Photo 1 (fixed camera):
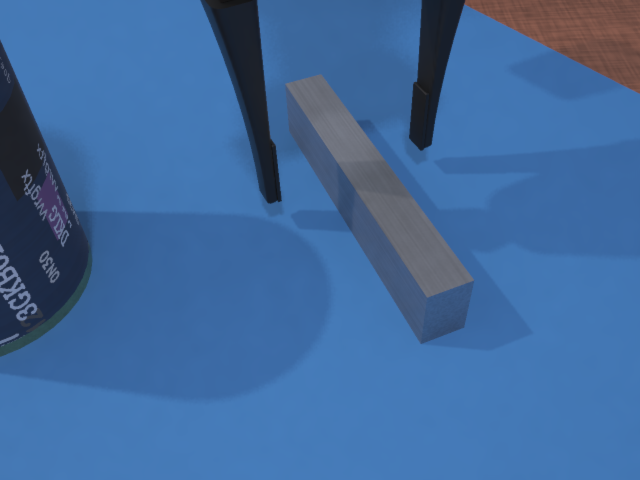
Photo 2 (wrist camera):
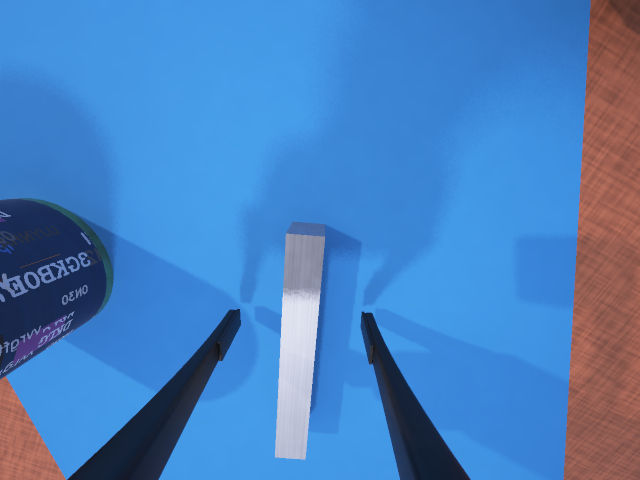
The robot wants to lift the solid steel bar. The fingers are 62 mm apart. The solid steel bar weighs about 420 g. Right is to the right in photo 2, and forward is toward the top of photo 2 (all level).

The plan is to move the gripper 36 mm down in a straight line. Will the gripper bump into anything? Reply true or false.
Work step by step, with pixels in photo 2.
Path of the gripper's tip: (300, 317) to (305, 288)
Height above the table: 12 mm to -23 mm
After 13 mm, a finger hits the table at (358, 299).
Answer: true
